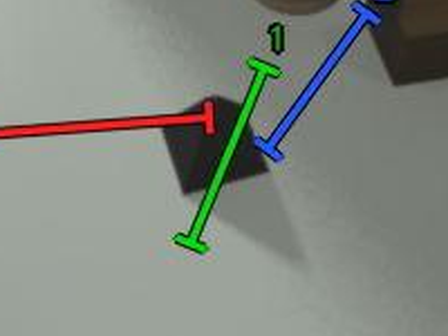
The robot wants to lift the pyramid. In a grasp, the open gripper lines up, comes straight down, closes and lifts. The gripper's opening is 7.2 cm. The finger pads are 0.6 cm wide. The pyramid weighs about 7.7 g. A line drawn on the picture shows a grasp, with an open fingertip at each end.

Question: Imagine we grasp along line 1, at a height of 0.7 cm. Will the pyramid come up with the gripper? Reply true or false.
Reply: false
